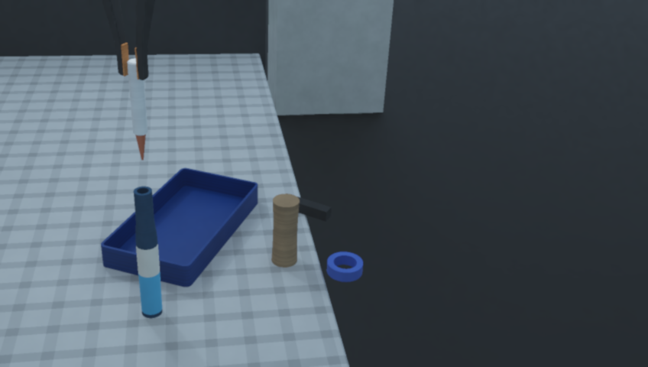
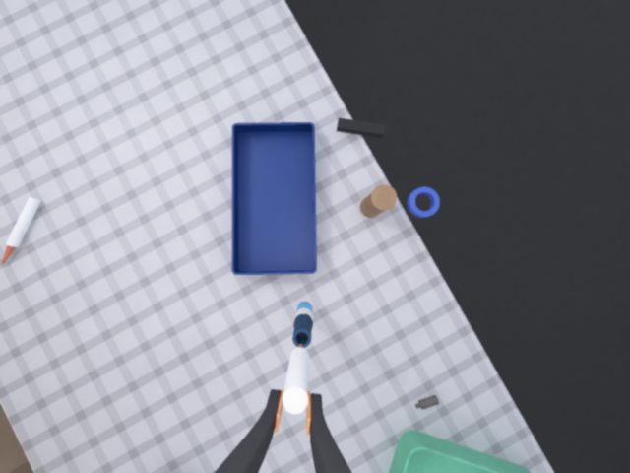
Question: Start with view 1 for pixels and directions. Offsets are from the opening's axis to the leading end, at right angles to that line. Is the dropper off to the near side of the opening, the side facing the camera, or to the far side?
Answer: far
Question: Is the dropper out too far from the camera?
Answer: Yes
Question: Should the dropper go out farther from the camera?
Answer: No
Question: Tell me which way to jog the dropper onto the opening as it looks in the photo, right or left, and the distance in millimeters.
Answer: Left, 1.7 millimeters
